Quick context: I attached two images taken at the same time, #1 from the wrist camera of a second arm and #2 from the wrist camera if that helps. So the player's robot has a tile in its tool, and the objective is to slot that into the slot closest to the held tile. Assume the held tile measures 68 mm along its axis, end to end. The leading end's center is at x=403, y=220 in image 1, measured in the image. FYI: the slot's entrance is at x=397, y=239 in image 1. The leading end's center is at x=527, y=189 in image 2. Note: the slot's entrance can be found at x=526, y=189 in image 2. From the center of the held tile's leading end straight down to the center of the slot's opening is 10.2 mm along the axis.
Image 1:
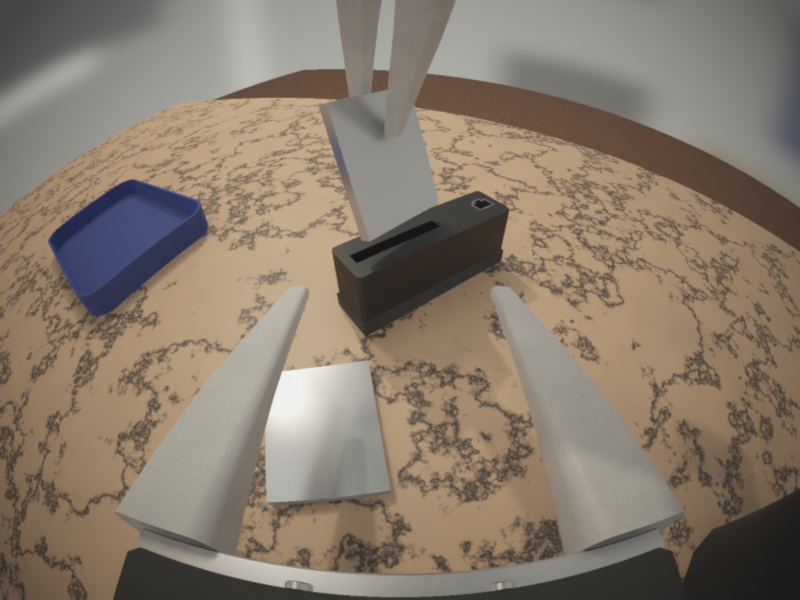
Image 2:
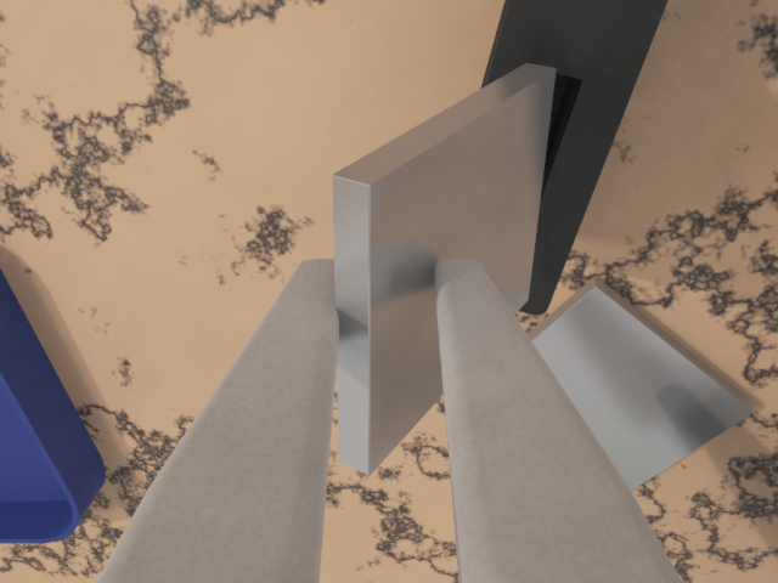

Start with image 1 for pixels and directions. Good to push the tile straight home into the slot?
Not yet. Swing the tile's back end 14 degrees to the right and 17 degrees toward the viewer, pivoting on its leading end. Twist it 11 degrees clockwise, as seen from its back end. Shift the tile 3.5 mm to the left and 3.5 mm toward the viewer. Then push it straight in.
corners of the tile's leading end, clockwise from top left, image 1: x=361, y=241, x=430, y=203, x=439, y=203, x=369, y=241
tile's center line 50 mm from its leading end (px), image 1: x=377, y=128
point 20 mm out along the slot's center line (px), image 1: x=396, y=208
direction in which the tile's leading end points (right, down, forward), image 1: [0.26, 0.84, 0.48]
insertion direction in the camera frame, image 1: [0.01, 0.69, 0.72]
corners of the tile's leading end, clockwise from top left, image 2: x=526, y=62, x=556, y=67, x=528, y=299, x=503, y=291
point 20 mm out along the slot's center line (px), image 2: x=523, y=231
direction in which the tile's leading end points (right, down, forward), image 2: [0.52, -0.44, 0.73]
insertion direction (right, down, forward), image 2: [0.17, -0.54, 0.82]
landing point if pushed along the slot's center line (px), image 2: x=529, y=169
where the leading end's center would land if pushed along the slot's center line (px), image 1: x=403, y=236

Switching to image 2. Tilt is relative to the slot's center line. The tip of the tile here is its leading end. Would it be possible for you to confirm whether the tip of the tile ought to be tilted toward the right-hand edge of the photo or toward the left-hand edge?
It ought to be tilted toward the left-hand edge.

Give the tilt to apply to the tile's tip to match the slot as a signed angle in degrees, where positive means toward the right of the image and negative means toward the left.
-22°
